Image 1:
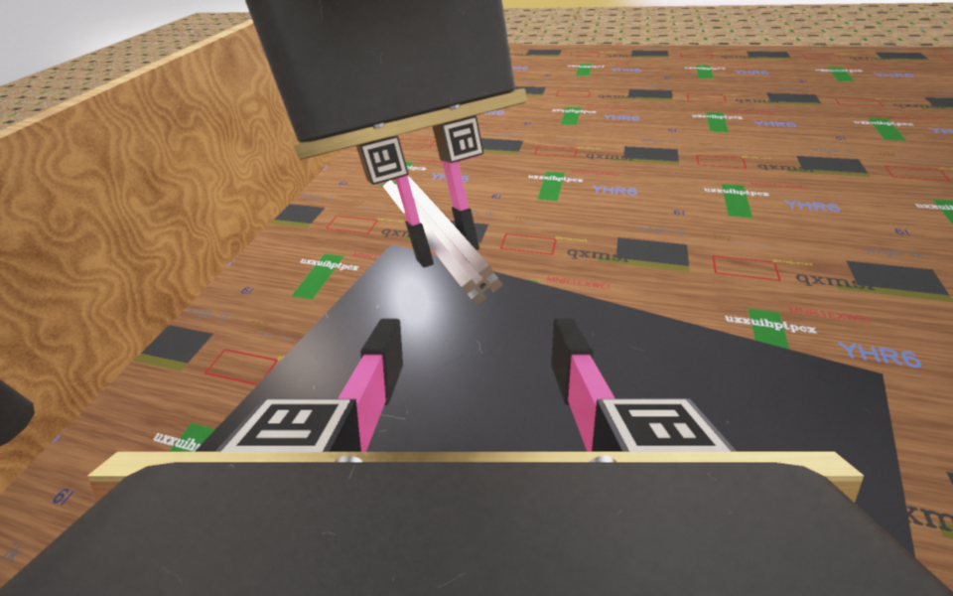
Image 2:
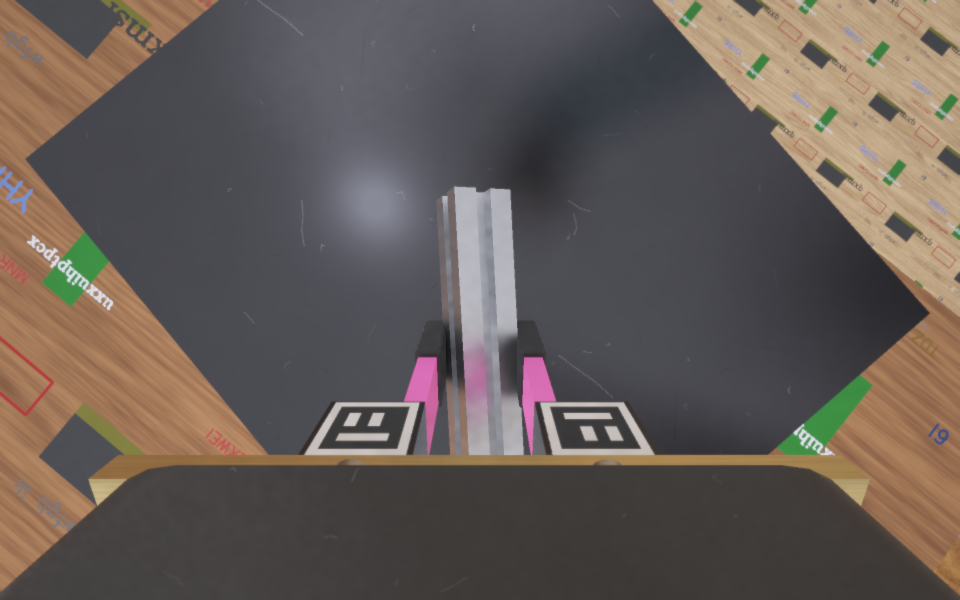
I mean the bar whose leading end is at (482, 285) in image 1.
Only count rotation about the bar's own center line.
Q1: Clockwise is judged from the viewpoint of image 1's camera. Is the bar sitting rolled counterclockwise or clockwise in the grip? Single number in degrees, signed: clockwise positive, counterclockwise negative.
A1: -22.9
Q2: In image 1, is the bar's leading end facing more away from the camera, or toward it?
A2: toward
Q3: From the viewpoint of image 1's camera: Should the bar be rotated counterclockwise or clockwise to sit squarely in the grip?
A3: clockwise
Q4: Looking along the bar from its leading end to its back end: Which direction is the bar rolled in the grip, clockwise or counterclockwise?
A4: counterclockwise
